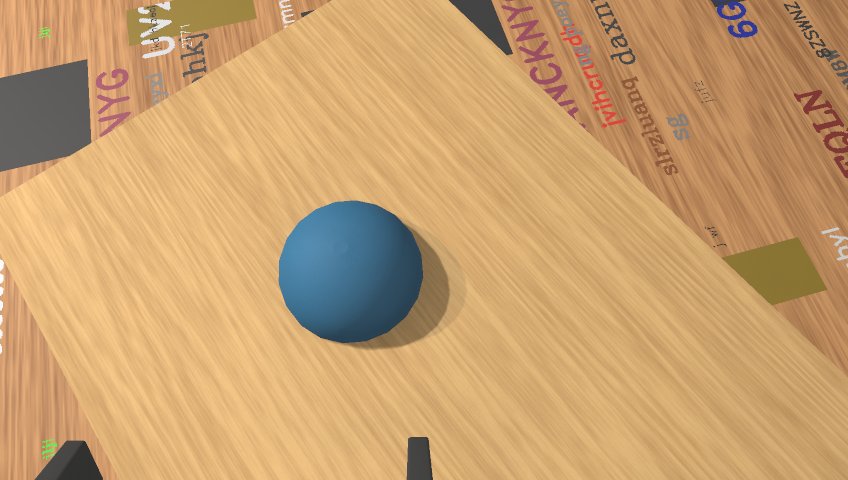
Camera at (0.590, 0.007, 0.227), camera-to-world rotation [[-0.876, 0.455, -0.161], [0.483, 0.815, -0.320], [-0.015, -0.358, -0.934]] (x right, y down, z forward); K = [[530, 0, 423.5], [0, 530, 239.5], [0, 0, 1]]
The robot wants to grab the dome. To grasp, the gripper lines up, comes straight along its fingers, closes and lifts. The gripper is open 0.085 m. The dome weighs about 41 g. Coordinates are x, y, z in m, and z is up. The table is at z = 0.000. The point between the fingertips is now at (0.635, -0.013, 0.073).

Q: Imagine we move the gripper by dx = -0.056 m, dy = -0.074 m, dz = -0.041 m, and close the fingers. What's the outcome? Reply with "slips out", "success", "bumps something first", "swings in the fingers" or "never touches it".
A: slips out

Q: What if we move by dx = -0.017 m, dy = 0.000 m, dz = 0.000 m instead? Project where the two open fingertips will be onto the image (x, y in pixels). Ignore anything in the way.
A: (156, 427) and (464, 424)

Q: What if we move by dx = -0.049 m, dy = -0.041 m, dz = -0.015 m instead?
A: (229, 269) and (481, 265)
